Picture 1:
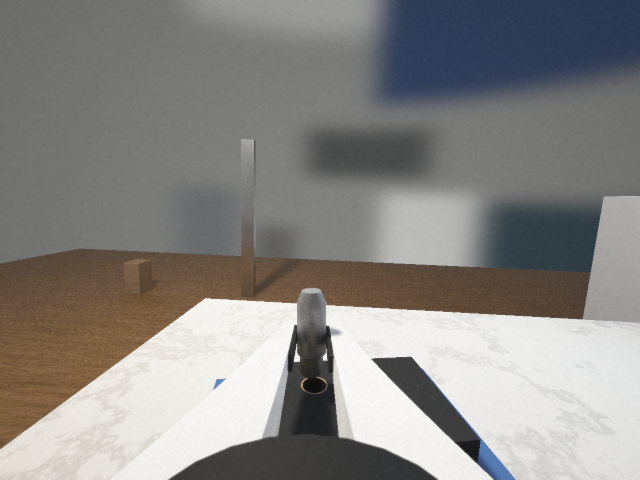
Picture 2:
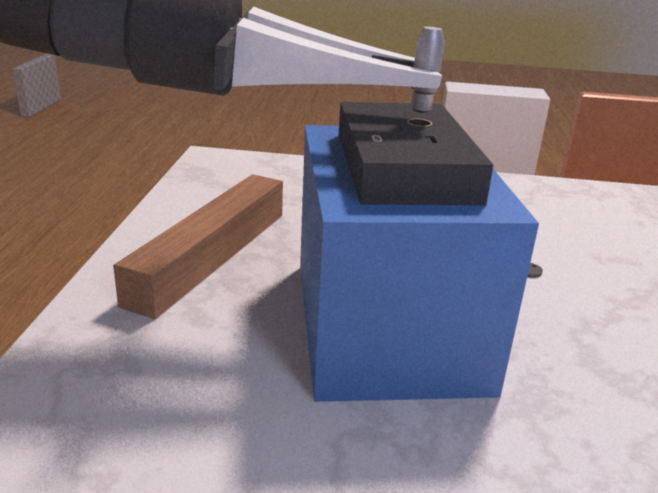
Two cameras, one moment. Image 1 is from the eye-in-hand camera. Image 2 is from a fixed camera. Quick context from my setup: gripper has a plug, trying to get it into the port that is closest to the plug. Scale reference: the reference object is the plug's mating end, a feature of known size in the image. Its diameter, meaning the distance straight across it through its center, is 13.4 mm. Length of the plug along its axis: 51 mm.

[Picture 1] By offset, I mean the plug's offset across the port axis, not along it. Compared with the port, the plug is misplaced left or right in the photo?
Left

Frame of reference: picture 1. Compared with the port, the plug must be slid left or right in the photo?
Right

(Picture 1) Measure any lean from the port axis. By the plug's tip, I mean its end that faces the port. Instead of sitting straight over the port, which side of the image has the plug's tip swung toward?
Right

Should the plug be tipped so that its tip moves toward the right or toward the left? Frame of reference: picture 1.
Its tip should move toward the left.

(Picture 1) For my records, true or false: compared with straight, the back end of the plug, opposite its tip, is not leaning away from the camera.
False

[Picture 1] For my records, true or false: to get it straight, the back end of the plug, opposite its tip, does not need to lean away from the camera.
True
